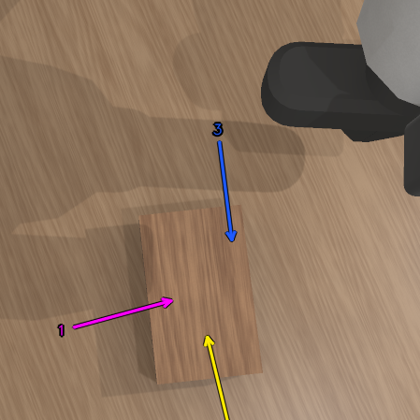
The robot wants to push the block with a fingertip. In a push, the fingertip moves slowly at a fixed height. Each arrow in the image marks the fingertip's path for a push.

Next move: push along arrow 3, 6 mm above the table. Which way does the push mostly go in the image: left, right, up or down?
down

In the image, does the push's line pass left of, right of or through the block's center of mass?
Right of it

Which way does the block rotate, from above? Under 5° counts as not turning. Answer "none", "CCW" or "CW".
CW
